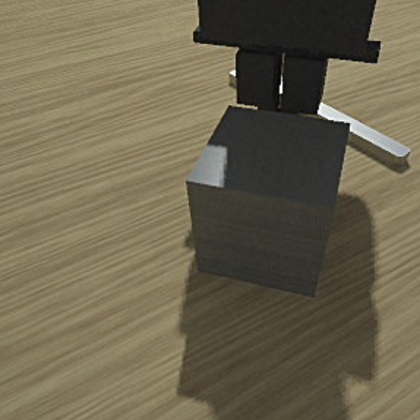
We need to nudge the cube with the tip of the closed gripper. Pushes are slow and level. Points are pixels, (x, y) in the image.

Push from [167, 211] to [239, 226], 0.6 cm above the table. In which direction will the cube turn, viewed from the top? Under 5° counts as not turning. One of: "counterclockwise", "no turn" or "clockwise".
no turn
